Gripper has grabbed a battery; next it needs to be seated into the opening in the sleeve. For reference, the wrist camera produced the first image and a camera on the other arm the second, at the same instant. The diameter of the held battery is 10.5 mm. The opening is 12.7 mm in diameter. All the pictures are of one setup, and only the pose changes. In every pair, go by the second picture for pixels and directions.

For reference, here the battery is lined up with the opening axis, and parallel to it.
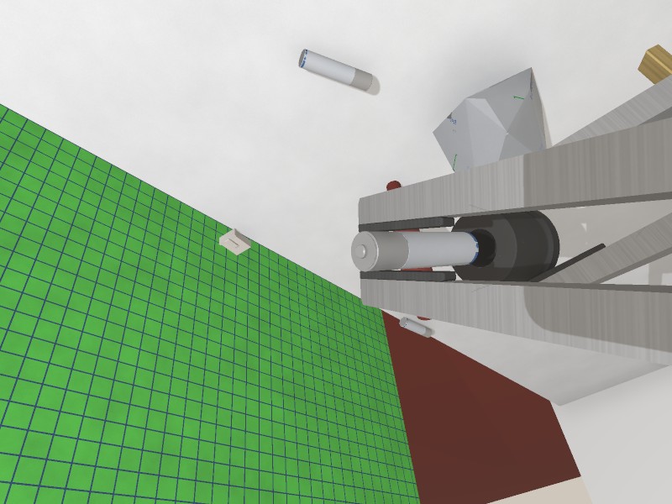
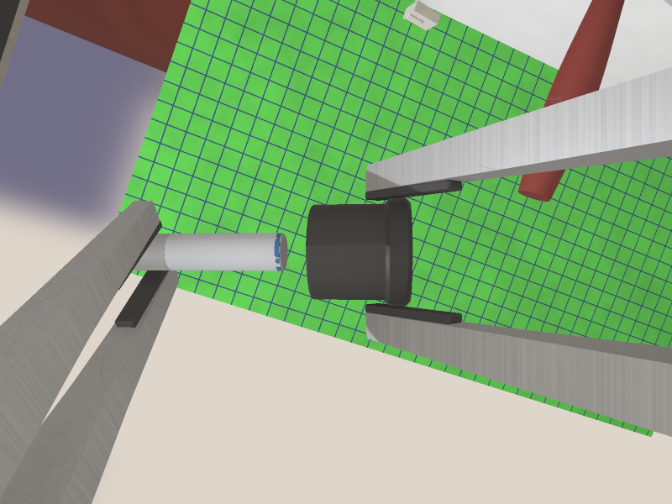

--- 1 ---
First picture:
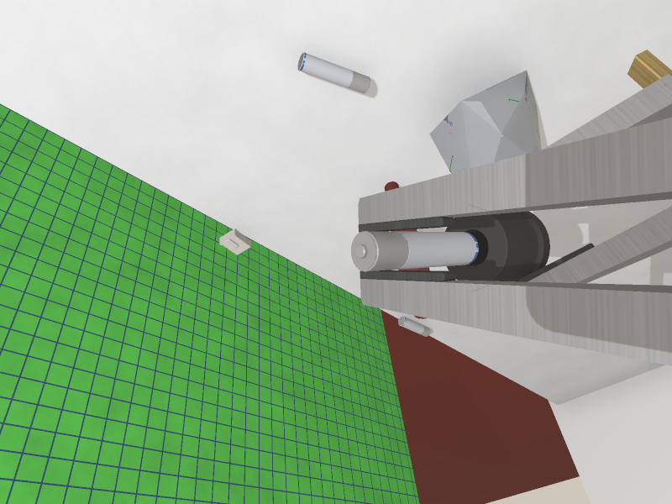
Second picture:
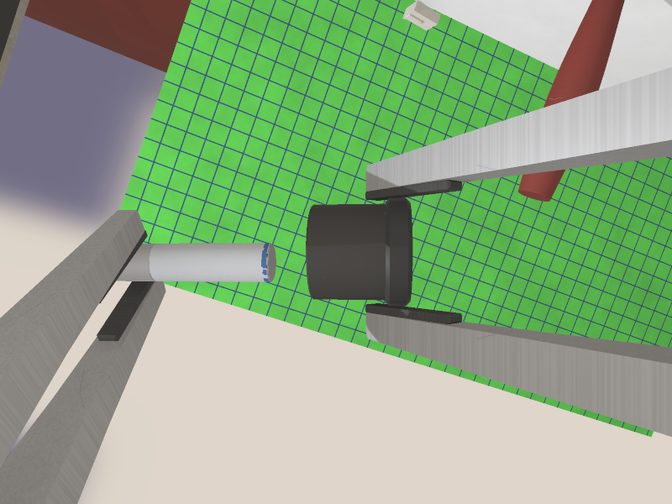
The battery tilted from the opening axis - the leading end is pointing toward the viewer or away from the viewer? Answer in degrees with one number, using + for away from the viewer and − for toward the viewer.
0
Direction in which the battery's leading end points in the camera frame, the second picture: [1.00, 0.00, -0.10]

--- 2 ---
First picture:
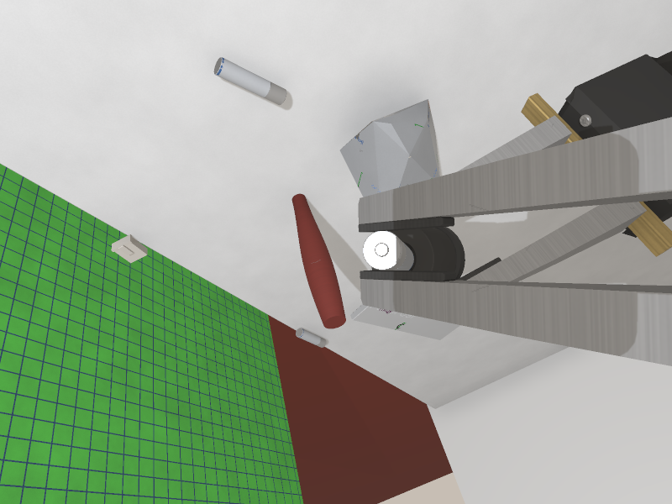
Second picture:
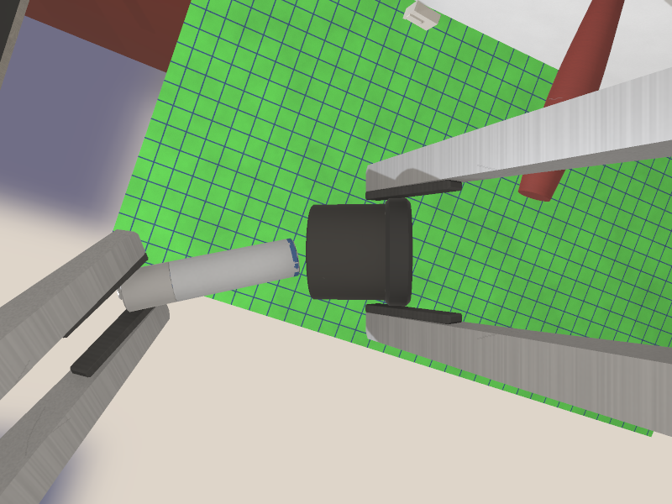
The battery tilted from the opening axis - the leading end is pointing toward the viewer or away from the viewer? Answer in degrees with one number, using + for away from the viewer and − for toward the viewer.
21
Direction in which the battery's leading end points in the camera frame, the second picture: [0.95, -0.20, 0.25]

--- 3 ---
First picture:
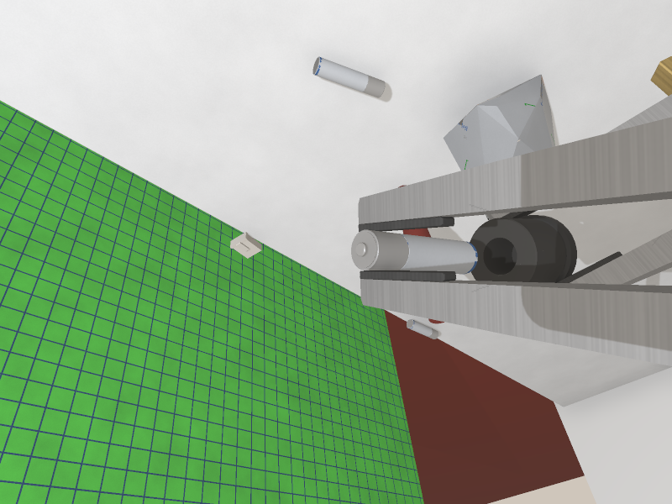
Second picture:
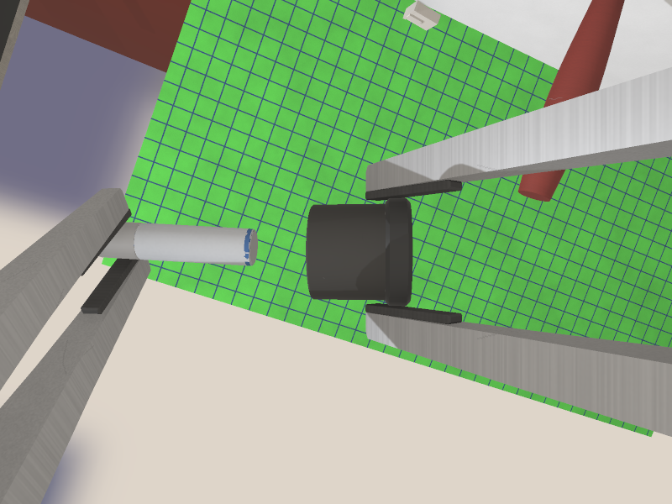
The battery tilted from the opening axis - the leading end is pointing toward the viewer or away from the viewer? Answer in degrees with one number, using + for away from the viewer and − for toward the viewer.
3
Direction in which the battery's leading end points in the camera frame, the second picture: [1.00, 0.06, -0.04]

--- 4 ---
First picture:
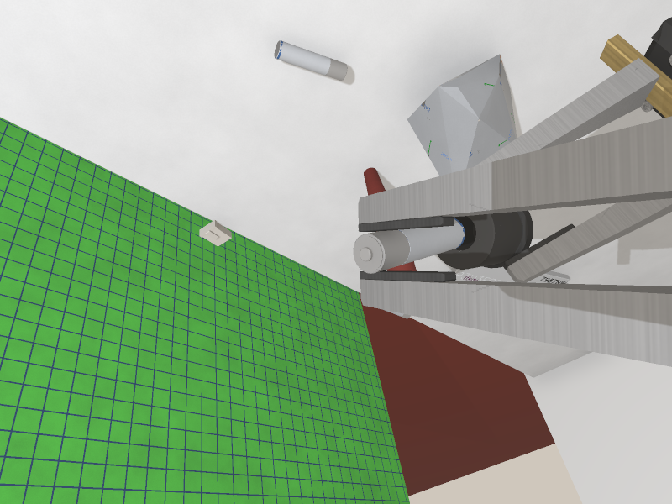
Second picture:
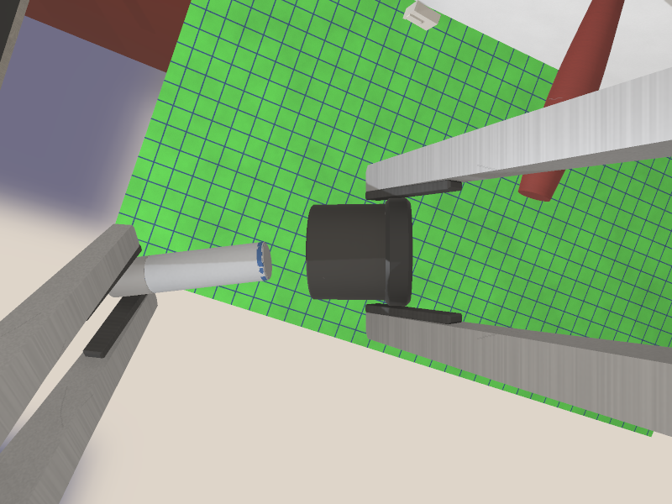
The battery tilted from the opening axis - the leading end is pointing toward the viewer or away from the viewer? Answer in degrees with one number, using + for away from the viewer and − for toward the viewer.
1
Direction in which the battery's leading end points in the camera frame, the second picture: [0.99, -0.12, -0.08]
